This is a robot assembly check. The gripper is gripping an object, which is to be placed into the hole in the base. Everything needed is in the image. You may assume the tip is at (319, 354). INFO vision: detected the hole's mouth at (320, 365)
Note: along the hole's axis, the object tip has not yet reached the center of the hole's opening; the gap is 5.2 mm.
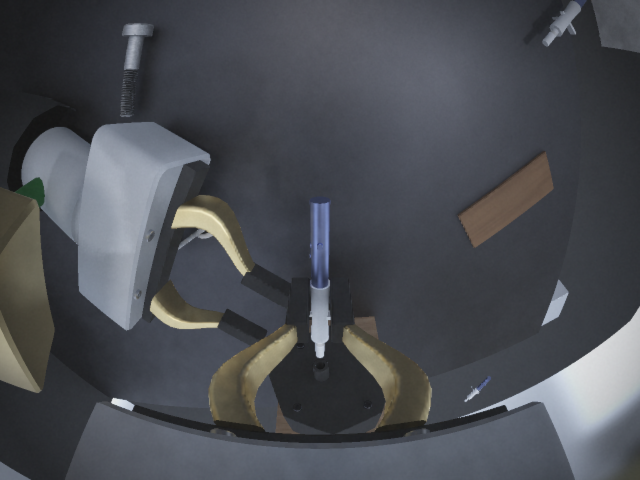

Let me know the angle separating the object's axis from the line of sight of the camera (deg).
35
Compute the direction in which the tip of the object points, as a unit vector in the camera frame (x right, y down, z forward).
[0.00, 0.87, 0.49]
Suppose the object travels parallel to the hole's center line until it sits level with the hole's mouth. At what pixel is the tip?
(320, 360)
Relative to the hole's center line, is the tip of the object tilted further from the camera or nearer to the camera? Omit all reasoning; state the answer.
nearer
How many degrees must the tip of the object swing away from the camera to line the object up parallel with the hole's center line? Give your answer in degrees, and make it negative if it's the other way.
5
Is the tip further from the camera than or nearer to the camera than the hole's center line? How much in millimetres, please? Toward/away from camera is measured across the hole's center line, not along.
3 mm further
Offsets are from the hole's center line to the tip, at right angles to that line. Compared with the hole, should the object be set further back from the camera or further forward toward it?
Further forward
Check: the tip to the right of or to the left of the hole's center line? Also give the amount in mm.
0 mm
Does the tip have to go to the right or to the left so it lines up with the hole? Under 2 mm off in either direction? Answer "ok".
ok
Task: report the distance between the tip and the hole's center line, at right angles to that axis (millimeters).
3
